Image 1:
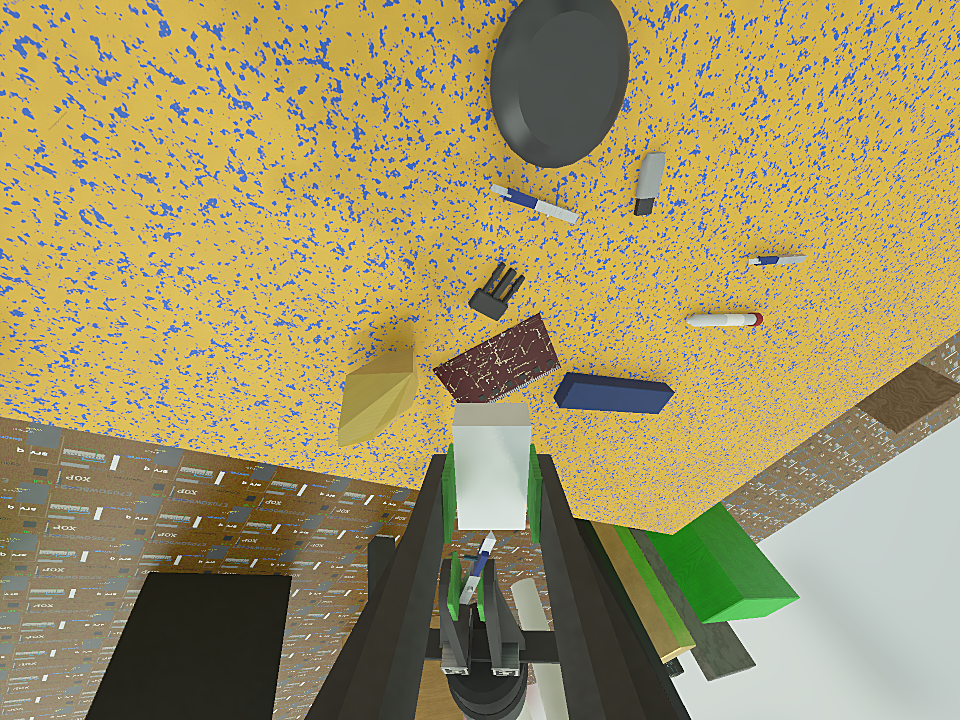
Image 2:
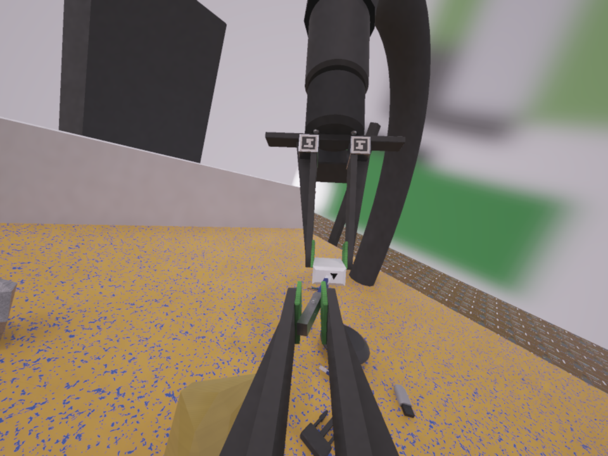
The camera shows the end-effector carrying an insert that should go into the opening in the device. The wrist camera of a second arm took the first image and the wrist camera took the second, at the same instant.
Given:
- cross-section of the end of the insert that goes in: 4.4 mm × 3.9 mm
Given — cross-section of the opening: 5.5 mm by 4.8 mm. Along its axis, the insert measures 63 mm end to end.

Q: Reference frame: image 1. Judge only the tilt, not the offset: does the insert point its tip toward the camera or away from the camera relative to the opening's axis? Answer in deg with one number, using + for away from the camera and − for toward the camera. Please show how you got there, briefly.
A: Tip at [491, 536]
50 mm back along its center line: [467, 586]
If it were straight, that would be at [491, 609]
The difference has a component of 19.5 px away from the camera
At about 2.15 px/mm, that's 19.5 / 2.15 = 9.1 mm
Its tail end leans asin(9.1 / 50) = 10° that way, so its tip points toward the camera
So: -10
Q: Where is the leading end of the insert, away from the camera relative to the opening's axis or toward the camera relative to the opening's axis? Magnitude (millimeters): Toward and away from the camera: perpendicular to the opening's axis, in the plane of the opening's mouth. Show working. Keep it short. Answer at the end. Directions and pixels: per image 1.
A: Image 1: tip at [491, 536], opening at [500, 521]
Image 2: tip at [329, 277], opening at [333, 275]
Let g be the gap along the axis, d the offset away from image 1's camera, and s the offset to the right in image 1
s ≈ -3.8 mm
In image 1 it looks 5.6 mm out along the axis: 0.64 g - 0.77 d - 0.01 s = 5.6
In image 2 it looks 0.3 mm out along the axis: 0.22 g + 0.93 d + 0.28 s = 0.3
Solving: g = 8.1 mm, d = -0.5 mm
So: toward, 0.5 mm
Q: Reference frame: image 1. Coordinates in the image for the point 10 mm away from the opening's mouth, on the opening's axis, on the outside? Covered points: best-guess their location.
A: [500, 538]
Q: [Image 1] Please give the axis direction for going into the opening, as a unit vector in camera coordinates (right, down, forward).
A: [0.00, -0.89, -0.45]
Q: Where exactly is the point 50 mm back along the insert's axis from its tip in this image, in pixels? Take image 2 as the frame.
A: [309, 314]
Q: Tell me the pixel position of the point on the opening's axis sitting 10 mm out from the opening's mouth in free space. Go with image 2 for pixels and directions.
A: [334, 278]
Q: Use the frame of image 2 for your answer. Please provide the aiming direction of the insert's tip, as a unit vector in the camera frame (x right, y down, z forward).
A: [0.27, -0.20, 0.94]
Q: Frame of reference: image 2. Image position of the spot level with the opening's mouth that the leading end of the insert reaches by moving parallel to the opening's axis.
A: [328, 274]
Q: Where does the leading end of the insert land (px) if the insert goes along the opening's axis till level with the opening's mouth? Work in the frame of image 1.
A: [491, 522]
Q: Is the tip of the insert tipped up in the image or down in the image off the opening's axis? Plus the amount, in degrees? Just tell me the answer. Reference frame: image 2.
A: up, 10°
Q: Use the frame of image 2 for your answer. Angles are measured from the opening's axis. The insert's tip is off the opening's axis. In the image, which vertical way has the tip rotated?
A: Up
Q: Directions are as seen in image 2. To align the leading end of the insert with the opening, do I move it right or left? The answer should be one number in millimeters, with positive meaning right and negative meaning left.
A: 3.7
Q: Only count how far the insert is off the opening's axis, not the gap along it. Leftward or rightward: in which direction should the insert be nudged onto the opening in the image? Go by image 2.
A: Rightward
